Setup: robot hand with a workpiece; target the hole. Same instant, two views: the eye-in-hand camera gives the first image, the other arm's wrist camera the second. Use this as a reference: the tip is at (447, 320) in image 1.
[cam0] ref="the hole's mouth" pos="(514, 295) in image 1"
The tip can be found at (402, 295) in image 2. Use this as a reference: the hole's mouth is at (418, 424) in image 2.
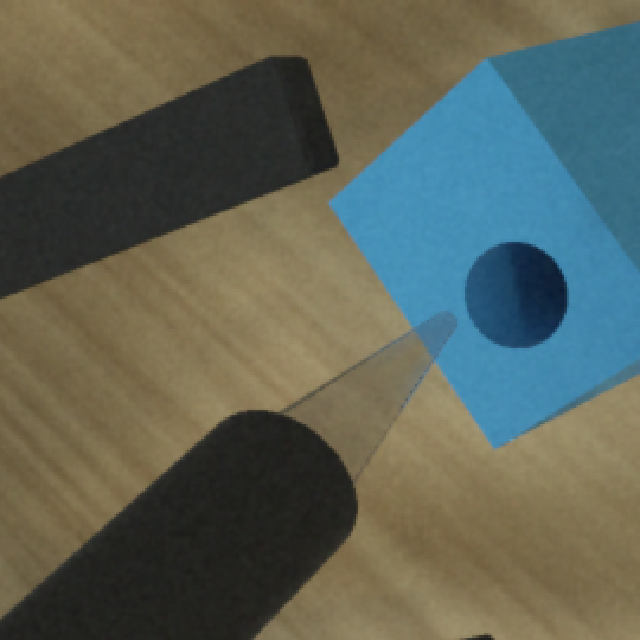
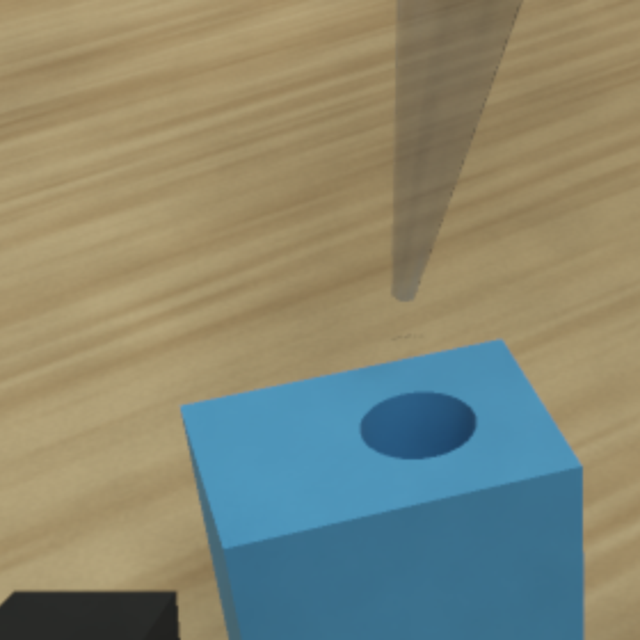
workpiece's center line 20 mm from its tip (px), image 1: (333, 431)
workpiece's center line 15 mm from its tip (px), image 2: (434, 125)
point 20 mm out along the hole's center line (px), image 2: (398, 214)
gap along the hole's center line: 0.012 m
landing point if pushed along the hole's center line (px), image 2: (414, 420)
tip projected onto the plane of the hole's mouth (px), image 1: (520, 290)

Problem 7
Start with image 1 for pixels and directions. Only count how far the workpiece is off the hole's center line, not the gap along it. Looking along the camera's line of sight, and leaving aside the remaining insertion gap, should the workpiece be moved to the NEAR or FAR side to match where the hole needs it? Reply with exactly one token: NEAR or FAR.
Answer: FAR

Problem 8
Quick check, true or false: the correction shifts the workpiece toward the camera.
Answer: False

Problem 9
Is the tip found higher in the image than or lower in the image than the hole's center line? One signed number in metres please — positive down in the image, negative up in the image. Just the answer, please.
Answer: 0.000

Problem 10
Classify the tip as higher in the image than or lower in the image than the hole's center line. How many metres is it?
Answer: 0.000 m

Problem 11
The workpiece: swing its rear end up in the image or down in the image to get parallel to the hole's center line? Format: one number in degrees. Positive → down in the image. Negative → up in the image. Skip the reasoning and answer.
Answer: -14

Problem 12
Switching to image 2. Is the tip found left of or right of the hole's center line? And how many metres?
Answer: 0.000 m
